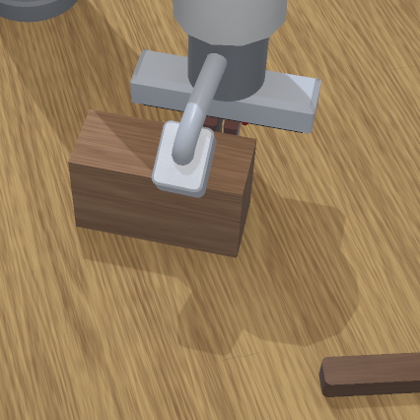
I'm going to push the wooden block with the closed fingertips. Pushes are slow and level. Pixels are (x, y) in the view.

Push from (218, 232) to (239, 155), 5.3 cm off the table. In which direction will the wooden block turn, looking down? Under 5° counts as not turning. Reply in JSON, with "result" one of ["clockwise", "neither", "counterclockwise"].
{"result": "counterclockwise"}
